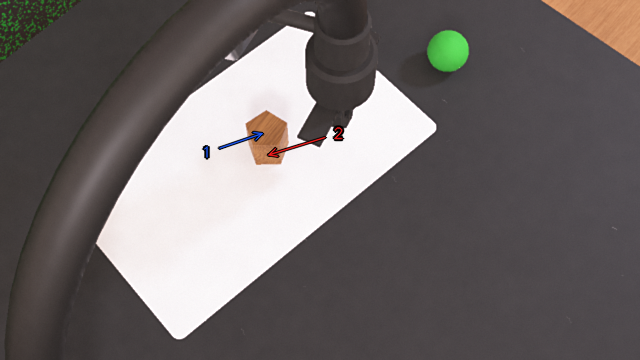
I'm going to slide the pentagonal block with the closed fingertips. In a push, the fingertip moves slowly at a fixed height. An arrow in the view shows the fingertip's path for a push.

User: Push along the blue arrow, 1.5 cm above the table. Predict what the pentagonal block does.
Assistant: It slides, and turns clockwise by about 45° (seen from above).
